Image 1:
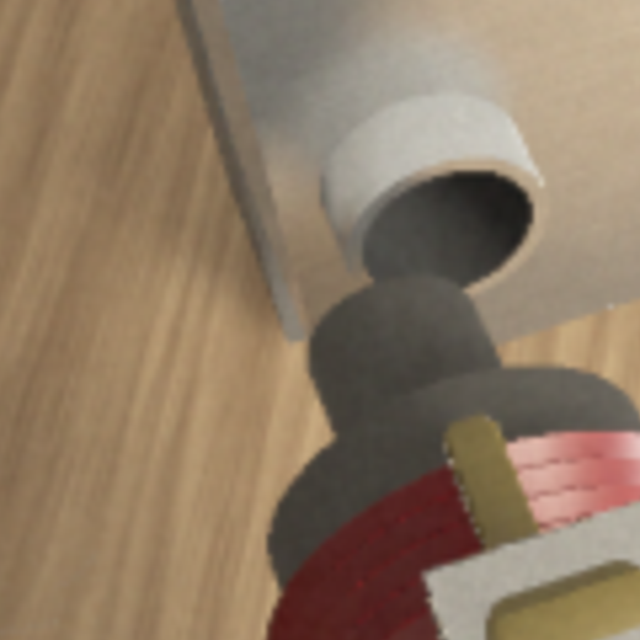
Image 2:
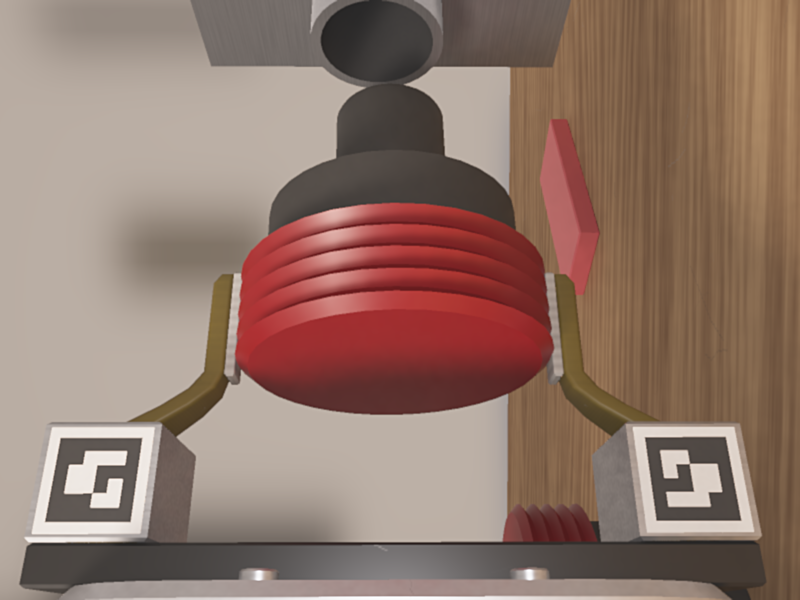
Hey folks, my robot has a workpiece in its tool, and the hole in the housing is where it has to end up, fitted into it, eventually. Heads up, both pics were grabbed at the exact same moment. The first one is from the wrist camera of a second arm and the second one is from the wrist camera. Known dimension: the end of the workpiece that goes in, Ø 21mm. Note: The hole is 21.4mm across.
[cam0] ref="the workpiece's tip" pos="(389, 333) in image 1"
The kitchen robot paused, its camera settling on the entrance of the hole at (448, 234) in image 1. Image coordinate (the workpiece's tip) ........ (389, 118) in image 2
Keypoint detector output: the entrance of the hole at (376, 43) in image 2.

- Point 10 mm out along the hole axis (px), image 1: (474, 296)
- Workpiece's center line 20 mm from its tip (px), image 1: (445, 465)
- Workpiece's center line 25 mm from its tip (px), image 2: (392, 226)
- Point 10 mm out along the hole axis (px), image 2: (376, 85)
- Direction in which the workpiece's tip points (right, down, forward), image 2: [-0.02, -0.90, 0.44]
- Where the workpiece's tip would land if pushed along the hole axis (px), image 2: (390, 81)
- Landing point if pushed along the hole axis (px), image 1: (366, 274)
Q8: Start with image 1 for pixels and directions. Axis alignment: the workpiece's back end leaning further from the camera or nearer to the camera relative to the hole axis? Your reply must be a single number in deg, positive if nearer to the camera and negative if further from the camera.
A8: -1.2
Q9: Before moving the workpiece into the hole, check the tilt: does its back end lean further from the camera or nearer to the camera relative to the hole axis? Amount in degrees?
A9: Further, 1.2 degrees
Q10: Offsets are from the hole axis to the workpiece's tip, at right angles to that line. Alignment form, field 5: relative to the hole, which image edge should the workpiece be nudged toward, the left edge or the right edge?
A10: Right edge
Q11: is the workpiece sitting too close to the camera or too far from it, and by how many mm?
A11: too far from the camera, 1.2 mm
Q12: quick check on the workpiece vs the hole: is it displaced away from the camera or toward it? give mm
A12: away from the camera, 1.2 mm
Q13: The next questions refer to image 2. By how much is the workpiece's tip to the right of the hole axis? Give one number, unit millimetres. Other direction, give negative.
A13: +2.6
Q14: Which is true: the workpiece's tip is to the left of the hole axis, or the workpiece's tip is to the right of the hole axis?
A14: Right
